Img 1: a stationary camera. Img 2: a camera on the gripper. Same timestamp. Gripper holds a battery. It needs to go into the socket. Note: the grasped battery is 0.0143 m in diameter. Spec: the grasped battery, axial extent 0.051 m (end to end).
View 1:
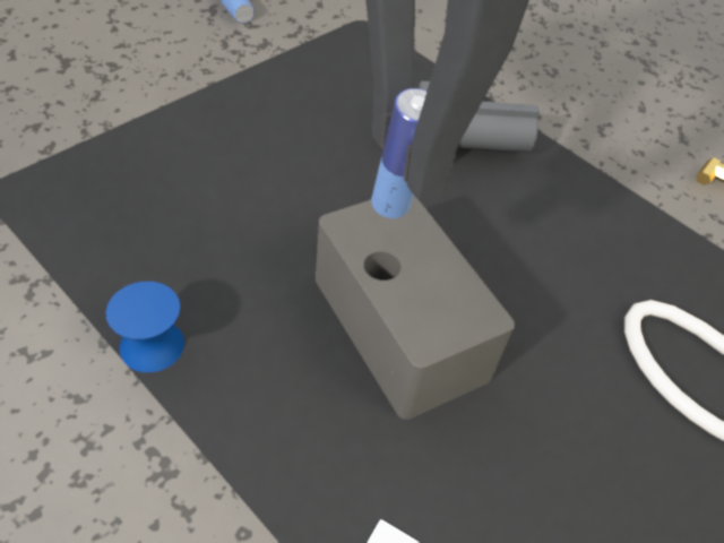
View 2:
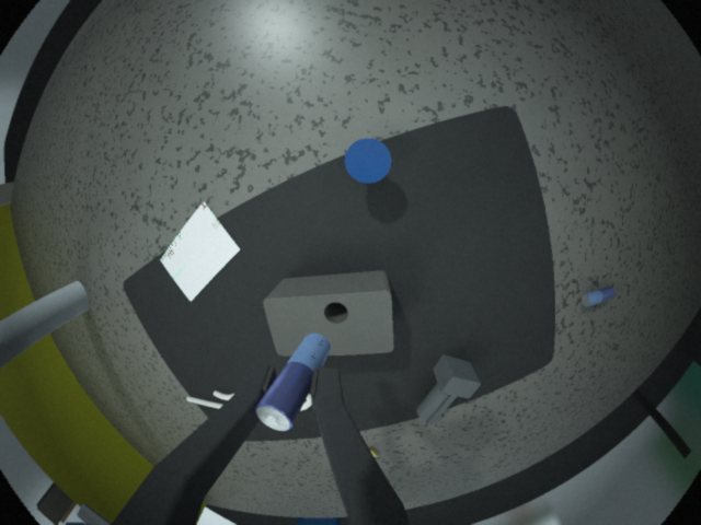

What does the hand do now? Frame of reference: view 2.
Swing the battery's rear end 8° to the right, pivoting on its tip. Move the battery 5.1 mm to the right and 2.1 mm further from the camera. Then slide it straight in.
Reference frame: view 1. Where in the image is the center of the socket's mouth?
[382, 265]
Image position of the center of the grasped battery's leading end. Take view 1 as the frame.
[390, 203]
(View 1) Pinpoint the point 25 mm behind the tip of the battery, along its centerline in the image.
[403, 158]
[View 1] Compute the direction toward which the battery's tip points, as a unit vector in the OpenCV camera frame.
[-0.14, 0.52, 0.84]
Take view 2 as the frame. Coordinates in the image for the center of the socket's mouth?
[336, 313]
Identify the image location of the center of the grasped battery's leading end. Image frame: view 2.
[317, 345]
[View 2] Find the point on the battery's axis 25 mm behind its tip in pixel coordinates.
[298, 376]
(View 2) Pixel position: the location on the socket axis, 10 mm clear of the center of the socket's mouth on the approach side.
[334, 320]
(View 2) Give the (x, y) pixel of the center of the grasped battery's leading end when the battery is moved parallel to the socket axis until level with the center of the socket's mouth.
[329, 308]
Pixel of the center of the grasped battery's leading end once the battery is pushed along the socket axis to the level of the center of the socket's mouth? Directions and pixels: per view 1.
[378, 275]
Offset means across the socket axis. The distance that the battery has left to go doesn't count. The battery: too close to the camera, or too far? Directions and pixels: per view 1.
Too close
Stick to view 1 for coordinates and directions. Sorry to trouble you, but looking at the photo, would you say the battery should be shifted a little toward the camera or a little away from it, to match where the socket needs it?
away
